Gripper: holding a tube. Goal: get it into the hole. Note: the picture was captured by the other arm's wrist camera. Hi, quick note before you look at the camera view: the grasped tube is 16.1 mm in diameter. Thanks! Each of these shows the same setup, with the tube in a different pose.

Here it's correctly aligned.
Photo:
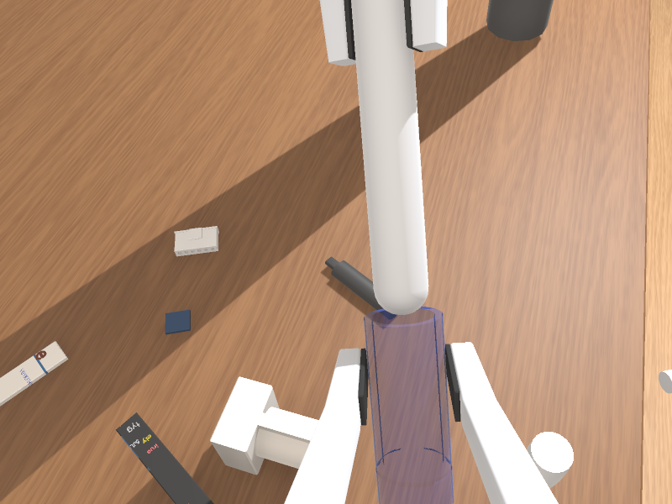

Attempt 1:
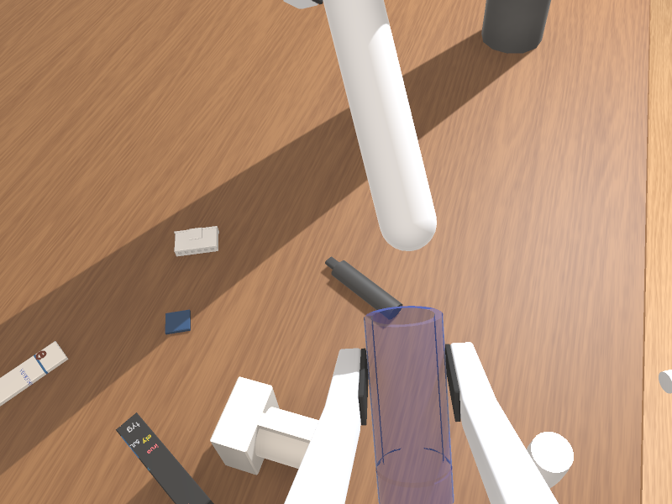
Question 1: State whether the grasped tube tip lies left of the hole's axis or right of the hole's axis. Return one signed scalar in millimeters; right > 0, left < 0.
4.7
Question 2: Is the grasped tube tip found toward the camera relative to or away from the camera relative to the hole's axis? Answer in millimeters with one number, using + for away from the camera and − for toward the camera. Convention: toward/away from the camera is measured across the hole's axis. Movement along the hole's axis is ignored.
-4.0
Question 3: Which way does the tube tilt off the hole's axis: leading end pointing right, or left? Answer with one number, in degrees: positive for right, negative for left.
10
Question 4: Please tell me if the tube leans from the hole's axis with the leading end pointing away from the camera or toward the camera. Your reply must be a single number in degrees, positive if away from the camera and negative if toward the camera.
-3
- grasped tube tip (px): (414,249)
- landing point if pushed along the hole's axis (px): (419,318)

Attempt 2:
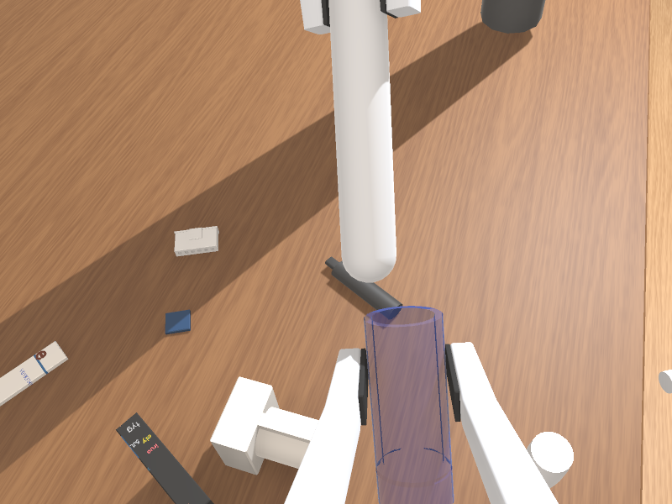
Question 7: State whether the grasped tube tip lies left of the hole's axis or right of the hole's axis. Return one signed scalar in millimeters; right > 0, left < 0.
-8.9
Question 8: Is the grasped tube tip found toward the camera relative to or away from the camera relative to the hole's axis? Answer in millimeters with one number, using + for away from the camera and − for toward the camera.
0.3
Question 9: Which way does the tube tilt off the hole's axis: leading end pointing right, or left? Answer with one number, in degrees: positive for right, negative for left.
-2
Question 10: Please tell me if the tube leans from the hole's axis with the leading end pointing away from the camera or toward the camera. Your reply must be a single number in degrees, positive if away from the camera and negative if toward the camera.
-1
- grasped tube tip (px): (370,281)
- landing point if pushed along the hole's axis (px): (372,317)

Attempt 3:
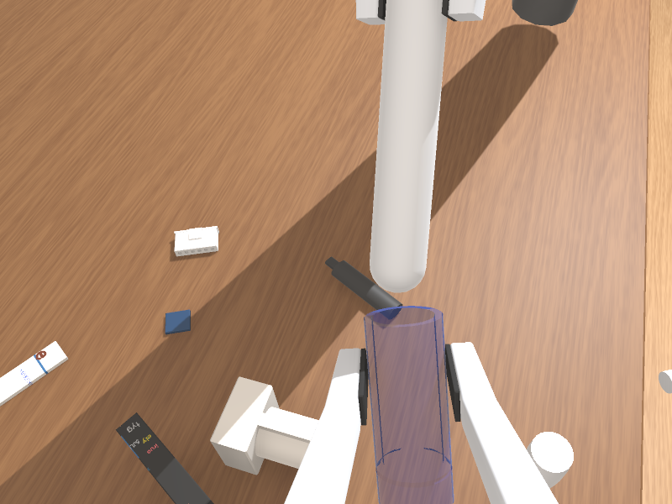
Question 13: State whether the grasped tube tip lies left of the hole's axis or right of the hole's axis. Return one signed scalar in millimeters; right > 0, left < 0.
-1.6
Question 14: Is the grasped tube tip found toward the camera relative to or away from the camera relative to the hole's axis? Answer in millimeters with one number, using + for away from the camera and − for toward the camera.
-3.6
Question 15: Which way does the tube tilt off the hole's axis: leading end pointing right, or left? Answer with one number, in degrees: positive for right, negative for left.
-8
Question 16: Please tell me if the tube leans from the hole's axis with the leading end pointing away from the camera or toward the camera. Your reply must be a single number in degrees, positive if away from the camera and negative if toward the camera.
3
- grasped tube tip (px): (395,291)
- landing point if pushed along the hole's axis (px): (397,319)

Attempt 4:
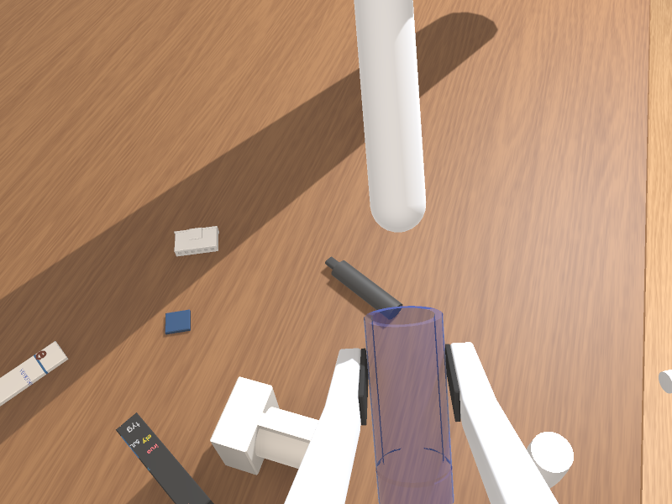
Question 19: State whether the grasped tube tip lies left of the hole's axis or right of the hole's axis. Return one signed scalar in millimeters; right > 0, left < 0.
0.8
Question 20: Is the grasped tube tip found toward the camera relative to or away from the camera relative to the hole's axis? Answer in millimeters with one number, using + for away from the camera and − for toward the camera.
1.0
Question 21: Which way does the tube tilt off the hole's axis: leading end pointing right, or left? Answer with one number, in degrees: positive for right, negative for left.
0
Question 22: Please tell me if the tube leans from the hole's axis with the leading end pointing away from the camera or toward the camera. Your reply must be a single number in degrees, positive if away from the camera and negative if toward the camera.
0
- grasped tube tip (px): (399,231)
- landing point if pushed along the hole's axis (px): (405,314)

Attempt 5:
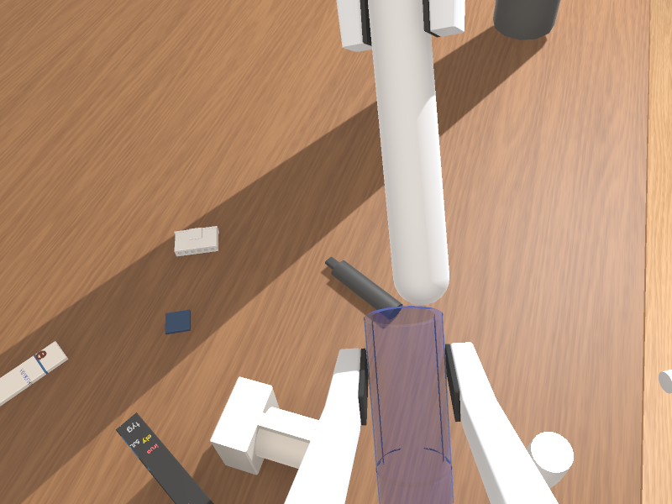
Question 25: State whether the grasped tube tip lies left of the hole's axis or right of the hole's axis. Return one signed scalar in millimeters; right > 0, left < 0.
6.2
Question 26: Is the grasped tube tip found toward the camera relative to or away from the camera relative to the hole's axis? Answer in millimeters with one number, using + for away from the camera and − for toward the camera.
-1.9
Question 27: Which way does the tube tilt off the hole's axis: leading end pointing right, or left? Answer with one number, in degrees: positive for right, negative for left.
1
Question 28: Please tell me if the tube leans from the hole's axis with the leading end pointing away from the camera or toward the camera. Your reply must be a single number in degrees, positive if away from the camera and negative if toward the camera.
0
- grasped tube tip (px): (423,303)
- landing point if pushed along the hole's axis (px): (424,316)

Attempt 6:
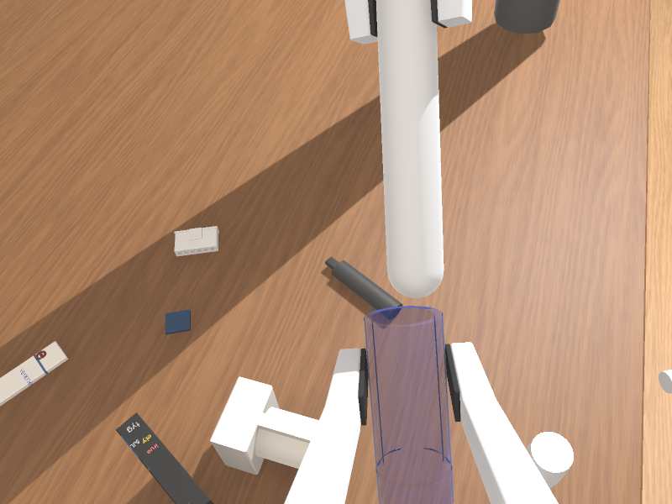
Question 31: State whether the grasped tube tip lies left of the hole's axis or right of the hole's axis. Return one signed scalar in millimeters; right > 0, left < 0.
4.3
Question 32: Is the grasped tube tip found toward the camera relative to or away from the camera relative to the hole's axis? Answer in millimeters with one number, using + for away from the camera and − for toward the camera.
-2.9
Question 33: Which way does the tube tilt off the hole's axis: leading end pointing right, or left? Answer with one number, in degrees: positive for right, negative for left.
-2
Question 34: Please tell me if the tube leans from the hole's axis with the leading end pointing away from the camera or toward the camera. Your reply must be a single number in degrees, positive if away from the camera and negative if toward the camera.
-1
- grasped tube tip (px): (416,297)
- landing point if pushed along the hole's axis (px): (417,317)

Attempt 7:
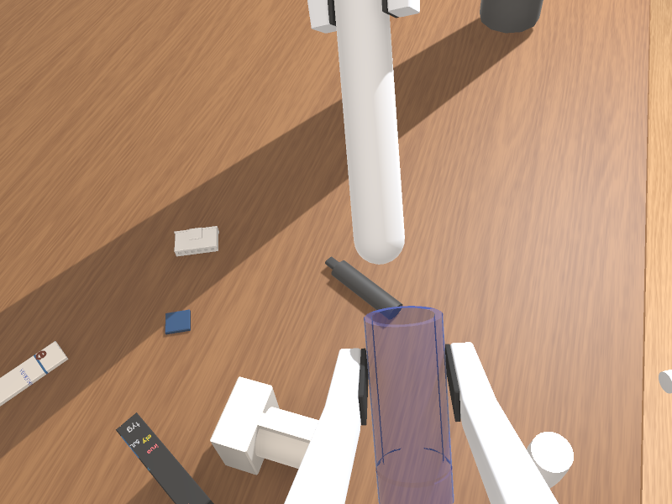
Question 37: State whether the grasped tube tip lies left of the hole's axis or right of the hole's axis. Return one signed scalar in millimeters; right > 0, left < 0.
-5.5
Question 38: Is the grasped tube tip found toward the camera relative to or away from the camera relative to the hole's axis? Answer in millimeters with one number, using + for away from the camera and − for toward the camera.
14.2
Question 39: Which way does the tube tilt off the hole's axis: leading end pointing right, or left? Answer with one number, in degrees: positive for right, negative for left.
0
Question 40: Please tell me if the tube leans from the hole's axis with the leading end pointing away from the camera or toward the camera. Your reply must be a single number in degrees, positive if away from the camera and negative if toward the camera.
0
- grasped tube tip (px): (381,263)
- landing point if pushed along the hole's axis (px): (384,305)
